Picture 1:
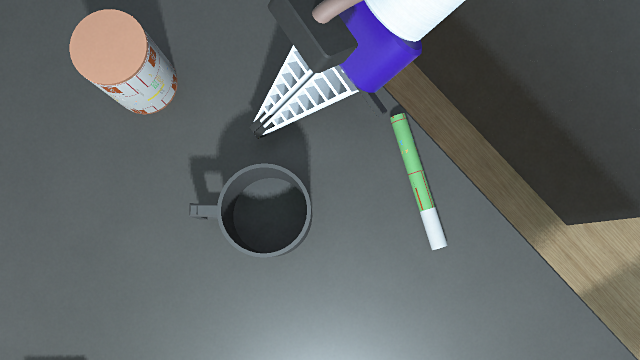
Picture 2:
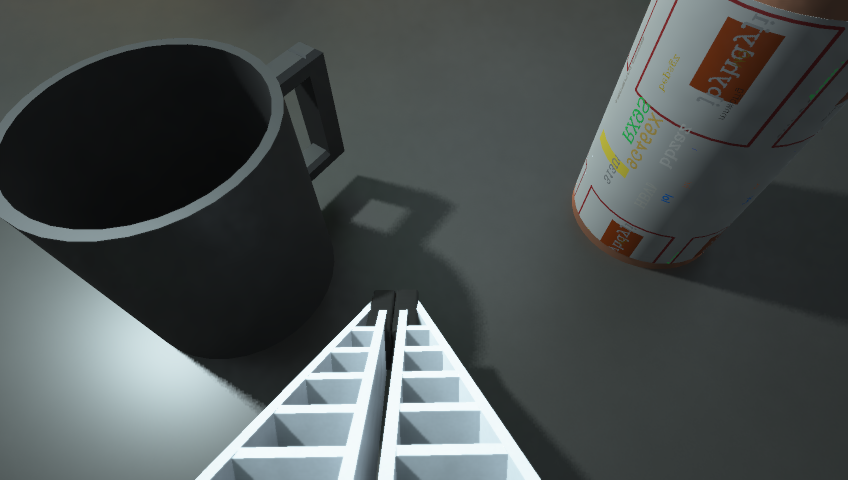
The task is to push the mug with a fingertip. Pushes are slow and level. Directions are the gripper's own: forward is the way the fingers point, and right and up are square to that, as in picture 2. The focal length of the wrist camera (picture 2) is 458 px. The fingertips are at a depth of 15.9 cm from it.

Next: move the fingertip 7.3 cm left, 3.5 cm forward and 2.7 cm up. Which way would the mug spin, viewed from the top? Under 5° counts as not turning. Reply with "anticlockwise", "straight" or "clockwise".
straight
